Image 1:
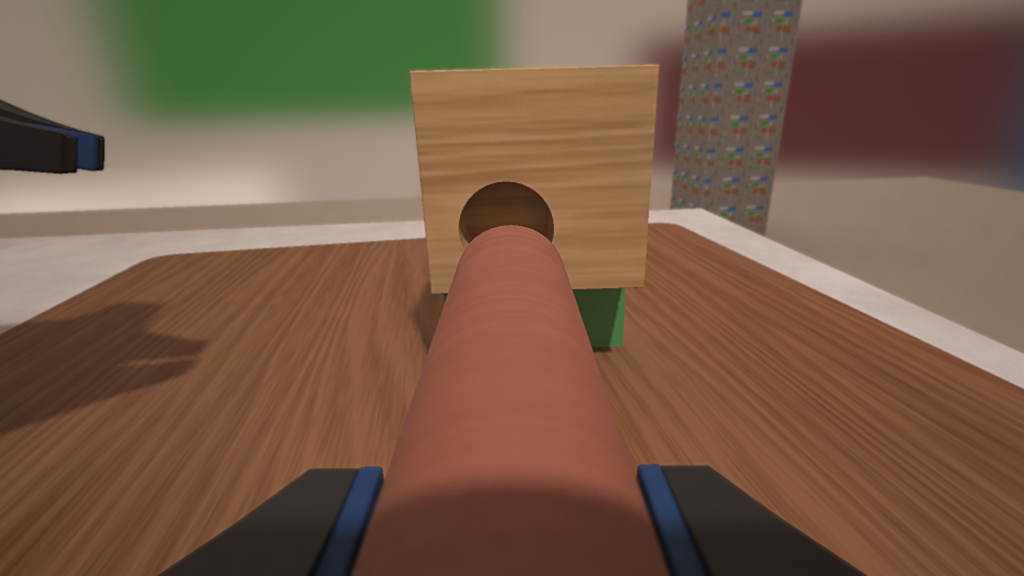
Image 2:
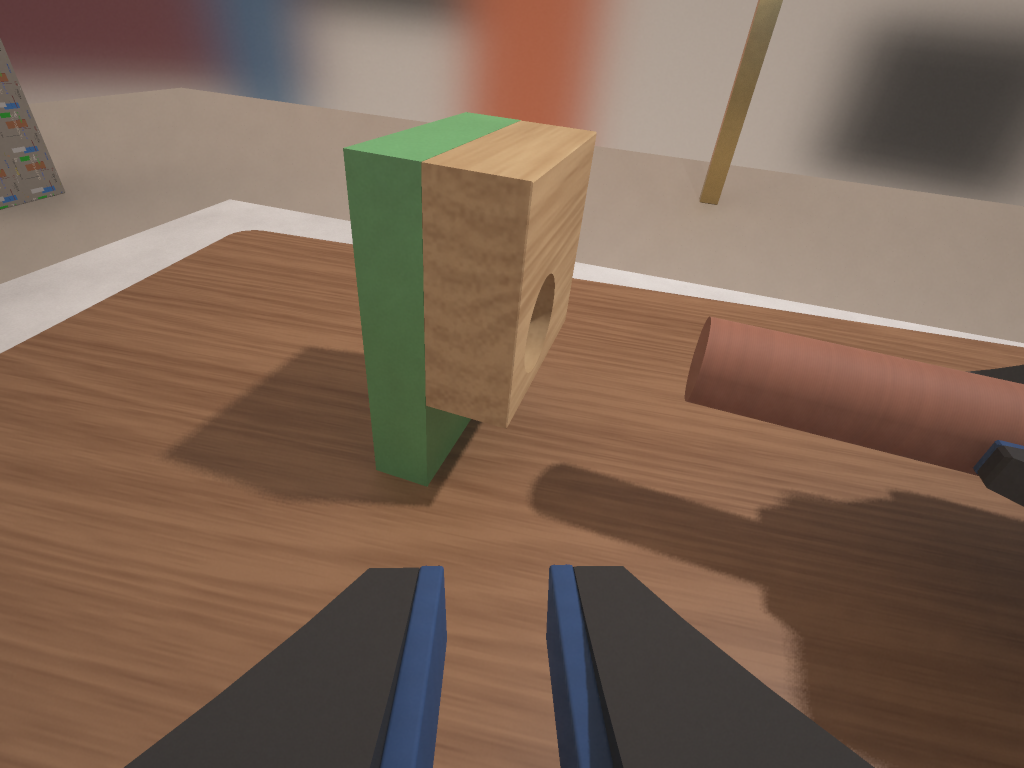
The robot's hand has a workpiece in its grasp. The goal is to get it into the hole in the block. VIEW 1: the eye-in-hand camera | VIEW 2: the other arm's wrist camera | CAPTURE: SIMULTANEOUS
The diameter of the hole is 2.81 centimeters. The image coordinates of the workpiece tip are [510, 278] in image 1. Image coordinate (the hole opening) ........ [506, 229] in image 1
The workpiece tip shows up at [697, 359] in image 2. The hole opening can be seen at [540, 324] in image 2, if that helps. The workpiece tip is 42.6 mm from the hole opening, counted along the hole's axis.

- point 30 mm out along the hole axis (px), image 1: [505, 260]
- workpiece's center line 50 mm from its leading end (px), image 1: [510, 423]
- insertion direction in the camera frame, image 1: [-0.02, -0.36, 0.93]
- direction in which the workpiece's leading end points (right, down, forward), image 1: [-0.02, -0.35, 0.94]
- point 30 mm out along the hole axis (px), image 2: [648, 349]
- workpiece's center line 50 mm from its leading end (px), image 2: [911, 409]
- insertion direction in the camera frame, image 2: [-0.94, -0.25, 0.22]
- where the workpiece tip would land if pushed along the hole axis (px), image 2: [541, 322]
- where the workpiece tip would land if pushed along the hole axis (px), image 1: [510, 230]
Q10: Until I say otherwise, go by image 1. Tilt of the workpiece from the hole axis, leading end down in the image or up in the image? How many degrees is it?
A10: 0 degrees
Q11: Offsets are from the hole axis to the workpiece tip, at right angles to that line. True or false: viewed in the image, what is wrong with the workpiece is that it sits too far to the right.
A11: True
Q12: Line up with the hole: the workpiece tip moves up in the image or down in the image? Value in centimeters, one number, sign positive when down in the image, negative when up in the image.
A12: -0.01
